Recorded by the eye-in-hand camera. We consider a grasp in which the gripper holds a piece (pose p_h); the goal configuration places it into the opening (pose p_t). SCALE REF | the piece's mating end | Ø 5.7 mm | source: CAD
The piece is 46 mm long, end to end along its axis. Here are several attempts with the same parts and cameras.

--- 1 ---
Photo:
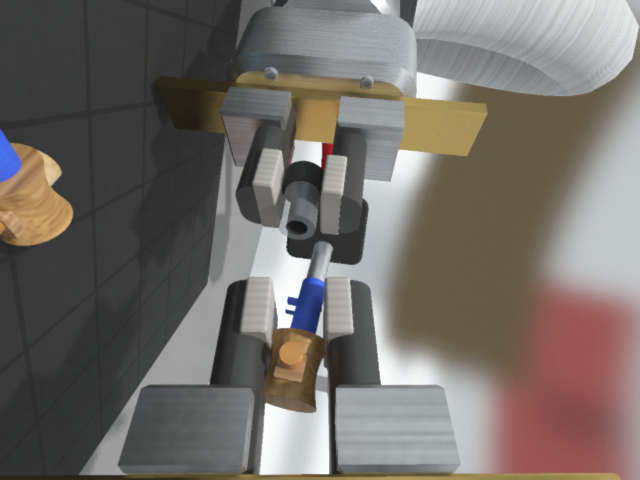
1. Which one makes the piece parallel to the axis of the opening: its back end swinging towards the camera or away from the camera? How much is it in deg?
3° towards
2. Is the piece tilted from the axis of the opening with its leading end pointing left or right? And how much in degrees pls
6° right
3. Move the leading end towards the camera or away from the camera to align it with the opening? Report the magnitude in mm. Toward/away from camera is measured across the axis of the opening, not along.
4 mm towards
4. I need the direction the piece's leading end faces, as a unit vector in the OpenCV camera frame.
[0.21, -0.79, 0.57]

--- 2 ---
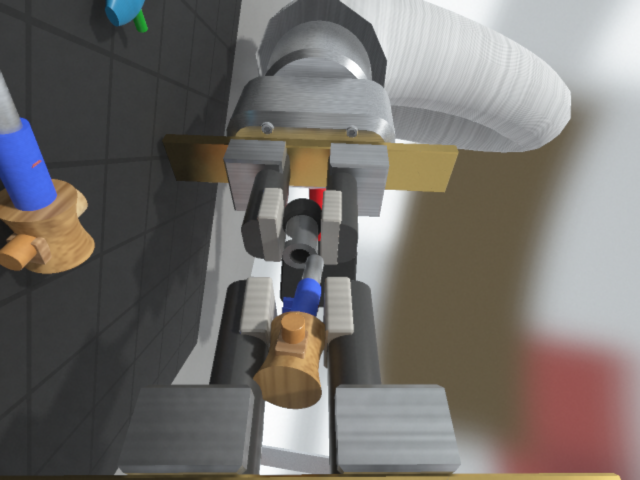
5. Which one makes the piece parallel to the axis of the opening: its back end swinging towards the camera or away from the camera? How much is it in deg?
7° away
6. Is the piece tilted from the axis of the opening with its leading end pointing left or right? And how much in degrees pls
7° right
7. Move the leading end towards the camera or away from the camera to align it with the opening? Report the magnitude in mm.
0 mm
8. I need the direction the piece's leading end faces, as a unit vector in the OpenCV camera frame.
[0.12, -0.55, 0.82]

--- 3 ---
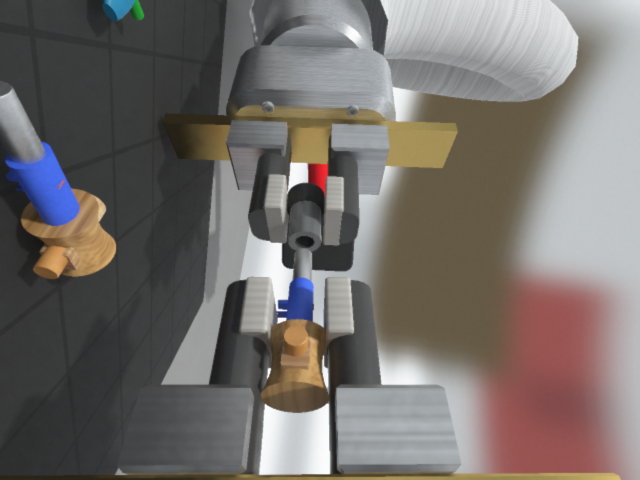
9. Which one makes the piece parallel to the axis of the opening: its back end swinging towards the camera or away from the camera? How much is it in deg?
9° away
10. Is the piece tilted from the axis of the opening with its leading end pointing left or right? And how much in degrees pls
1° right
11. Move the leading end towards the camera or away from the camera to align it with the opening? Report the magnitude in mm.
5 mm away
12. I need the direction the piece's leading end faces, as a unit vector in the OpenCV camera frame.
[0.01, -0.67, 0.75]
